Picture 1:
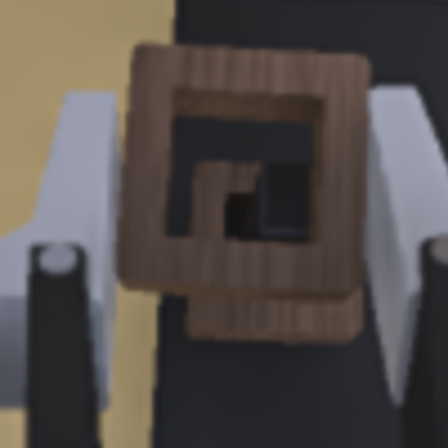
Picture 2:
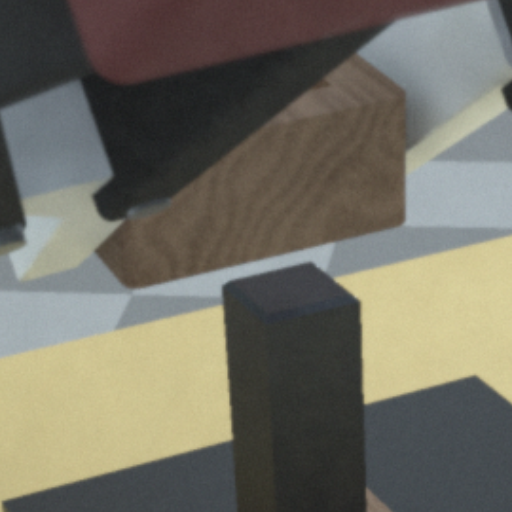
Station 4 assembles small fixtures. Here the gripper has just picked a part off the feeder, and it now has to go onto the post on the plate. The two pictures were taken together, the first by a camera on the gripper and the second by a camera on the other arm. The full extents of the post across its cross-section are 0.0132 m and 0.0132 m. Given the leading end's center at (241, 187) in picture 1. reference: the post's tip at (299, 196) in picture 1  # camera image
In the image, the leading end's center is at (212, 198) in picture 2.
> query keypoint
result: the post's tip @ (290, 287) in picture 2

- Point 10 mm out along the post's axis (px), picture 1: (306, 181)
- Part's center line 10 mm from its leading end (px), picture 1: (243, 173)
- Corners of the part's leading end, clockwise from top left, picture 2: (25, 172), (285, 116), (411, 225), (127, 293)
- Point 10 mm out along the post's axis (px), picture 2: (286, 212)
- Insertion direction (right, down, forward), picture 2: [0.03, 0.83, 0.55]
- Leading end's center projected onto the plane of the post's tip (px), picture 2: (221, 313)
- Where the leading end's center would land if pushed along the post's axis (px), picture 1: (235, 209)
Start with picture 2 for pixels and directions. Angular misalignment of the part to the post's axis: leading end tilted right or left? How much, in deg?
0°
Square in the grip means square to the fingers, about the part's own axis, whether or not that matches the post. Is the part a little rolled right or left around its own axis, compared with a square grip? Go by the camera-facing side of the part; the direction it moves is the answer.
Left
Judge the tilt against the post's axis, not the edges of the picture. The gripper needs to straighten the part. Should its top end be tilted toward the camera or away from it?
away
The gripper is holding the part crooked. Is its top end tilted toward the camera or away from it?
toward
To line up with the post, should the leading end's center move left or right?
Right
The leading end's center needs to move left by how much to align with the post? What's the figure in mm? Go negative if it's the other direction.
-8.8
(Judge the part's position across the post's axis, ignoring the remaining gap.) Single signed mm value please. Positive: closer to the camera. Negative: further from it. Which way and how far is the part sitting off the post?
6.6
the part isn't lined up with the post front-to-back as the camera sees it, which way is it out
forward, toward the camera
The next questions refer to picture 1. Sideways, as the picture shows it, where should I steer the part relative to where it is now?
Further right
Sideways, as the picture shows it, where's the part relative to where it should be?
Too far left
